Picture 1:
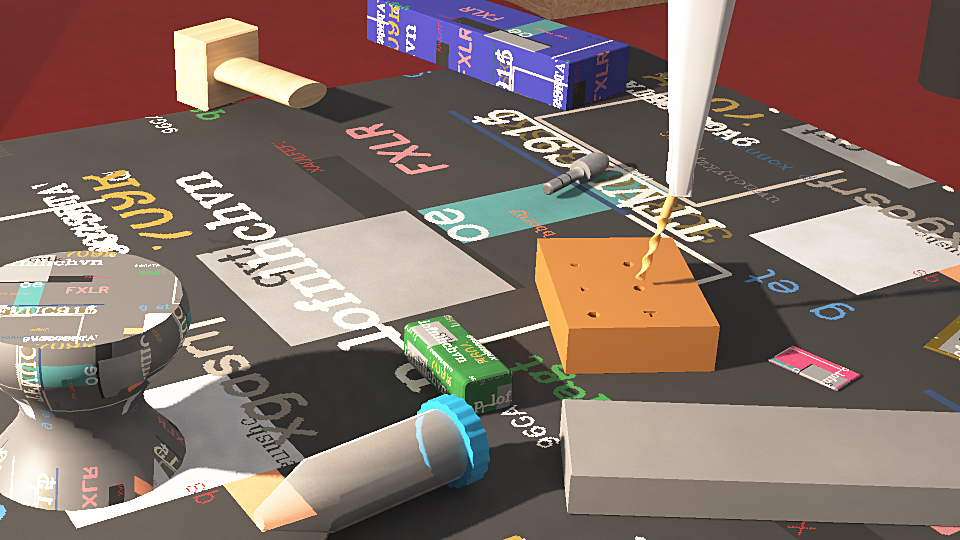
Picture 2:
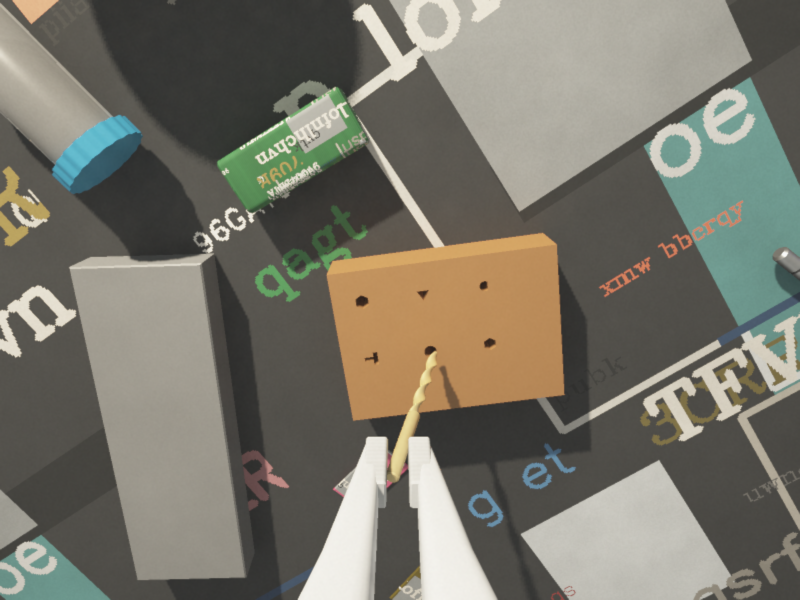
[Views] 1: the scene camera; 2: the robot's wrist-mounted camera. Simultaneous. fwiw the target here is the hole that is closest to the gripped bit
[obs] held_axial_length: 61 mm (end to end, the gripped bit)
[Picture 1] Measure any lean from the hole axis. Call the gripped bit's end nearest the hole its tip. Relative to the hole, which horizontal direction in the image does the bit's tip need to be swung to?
Right

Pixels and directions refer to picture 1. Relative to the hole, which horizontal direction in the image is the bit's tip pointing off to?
Left

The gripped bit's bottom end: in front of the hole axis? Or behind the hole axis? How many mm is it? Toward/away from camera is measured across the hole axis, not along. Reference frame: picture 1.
Behind, 1.3 mm

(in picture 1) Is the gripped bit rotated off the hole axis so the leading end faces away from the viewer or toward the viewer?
Away

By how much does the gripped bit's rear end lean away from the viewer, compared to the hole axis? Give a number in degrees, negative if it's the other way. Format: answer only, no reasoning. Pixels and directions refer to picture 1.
-13.4
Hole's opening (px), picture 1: [639, 288]
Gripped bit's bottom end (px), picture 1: [640, 278]
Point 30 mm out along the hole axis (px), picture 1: [645, 221]
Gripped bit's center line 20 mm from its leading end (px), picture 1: [654, 241]
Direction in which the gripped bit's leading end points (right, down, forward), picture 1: [-0.22, 0.74, 0.64]
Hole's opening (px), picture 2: [430, 351]
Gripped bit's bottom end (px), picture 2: [434, 355]
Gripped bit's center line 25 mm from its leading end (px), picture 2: [420, 397]
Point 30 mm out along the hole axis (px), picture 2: [435, 388]
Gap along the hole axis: 3.7 mm
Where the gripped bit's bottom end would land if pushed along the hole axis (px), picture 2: [434, 351]
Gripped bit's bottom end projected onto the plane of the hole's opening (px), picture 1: [639, 286]
